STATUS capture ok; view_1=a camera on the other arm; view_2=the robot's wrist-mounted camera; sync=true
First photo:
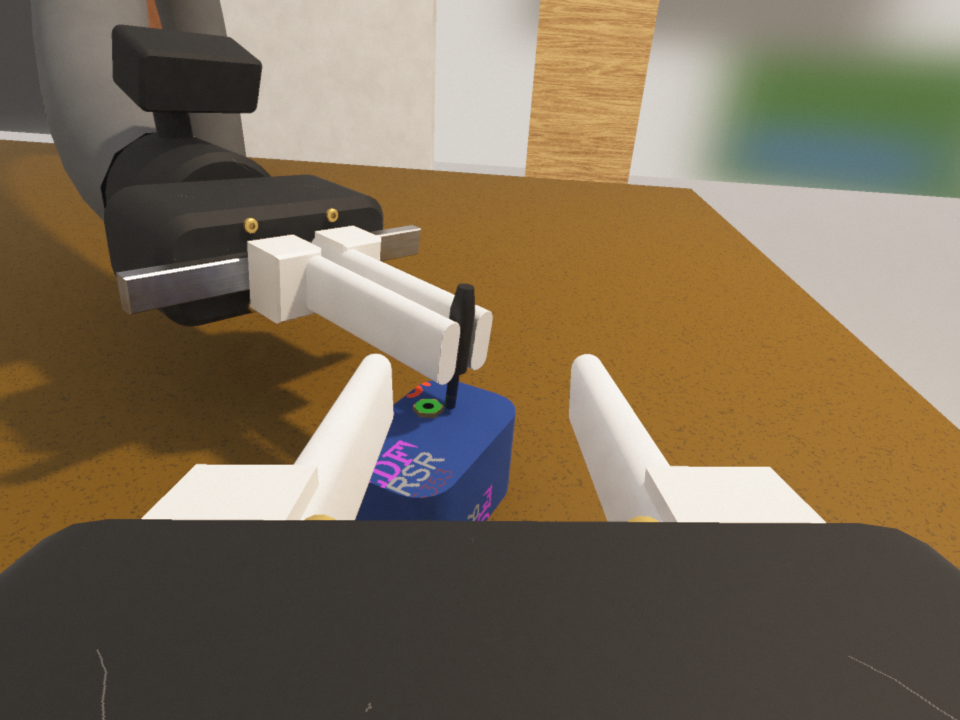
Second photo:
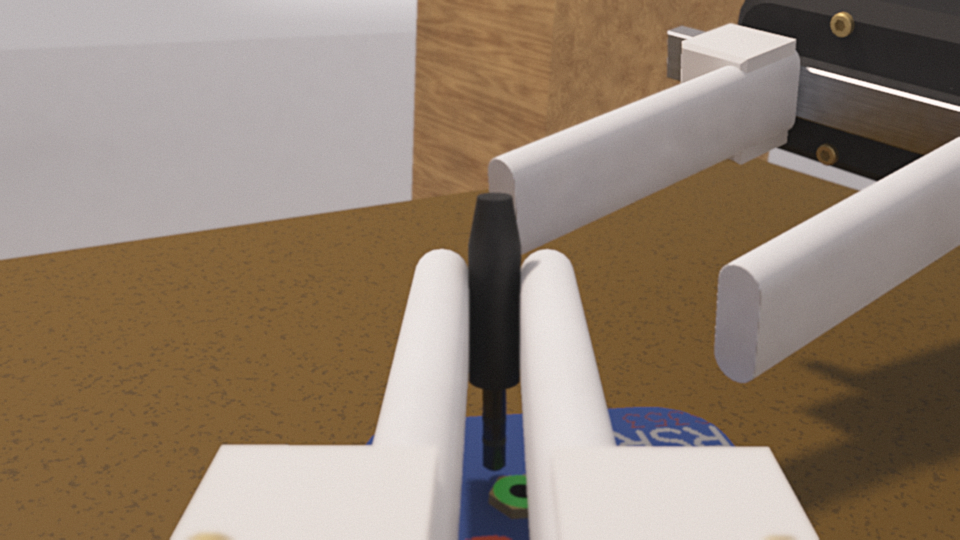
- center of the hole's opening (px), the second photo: (522, 491)
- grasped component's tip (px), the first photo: (449, 407)
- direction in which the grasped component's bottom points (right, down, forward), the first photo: [-0.13, 0.87, 0.47]
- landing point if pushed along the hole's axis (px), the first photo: (449, 407)
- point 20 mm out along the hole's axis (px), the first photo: (429, 350)
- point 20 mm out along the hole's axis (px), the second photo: (531, 365)
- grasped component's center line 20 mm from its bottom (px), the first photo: (457, 351)
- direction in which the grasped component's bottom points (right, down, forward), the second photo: [0.00, 0.95, 0.30]
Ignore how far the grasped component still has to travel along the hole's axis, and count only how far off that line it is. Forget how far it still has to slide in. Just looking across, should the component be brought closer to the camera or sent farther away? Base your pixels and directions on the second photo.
closer
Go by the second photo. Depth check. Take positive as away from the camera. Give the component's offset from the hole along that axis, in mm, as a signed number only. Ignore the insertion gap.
+5.4
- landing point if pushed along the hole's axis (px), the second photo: (494, 468)
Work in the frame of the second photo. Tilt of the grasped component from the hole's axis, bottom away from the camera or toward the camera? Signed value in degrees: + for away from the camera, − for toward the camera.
-3.3
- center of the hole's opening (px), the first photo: (428, 406)
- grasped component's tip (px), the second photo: (494, 467)
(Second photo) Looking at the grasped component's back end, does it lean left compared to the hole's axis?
yes
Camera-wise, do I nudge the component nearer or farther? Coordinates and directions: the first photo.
farther
